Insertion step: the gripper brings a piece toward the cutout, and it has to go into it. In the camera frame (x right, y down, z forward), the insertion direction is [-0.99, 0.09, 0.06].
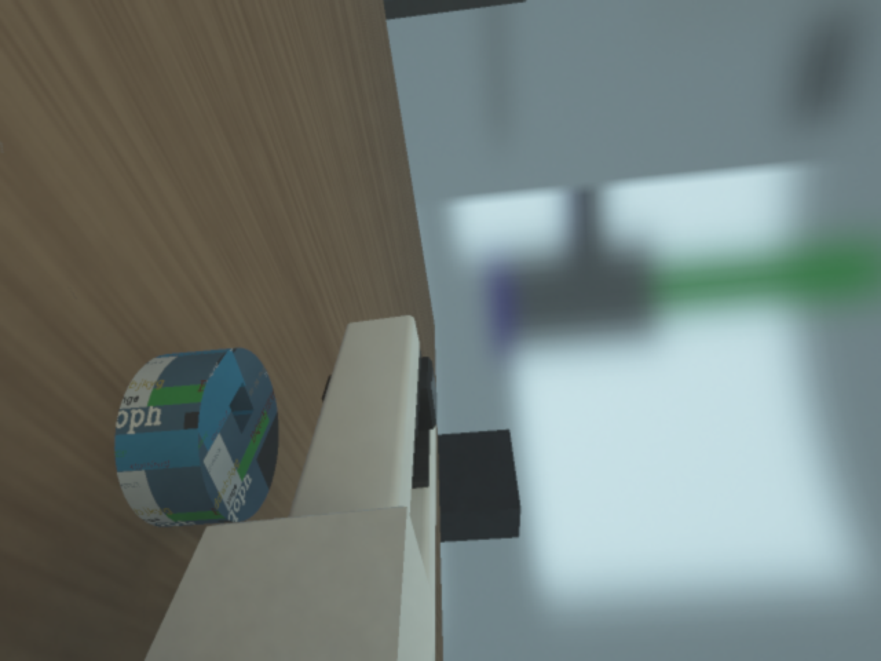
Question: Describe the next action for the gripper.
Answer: It's lined up and straight, so push it straight in.
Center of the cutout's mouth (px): (242, 407)
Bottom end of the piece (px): (329, 400)
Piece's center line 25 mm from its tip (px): (422, 393)
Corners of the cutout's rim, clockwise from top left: (242, 381), (254, 409), (241, 434), (229, 405)
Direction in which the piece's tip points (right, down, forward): [-0.99, 0.09, 0.06]
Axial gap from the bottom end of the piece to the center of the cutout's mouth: 24.1 mm
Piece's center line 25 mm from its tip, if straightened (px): (422, 393)
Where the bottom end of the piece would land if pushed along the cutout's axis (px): (242, 407)
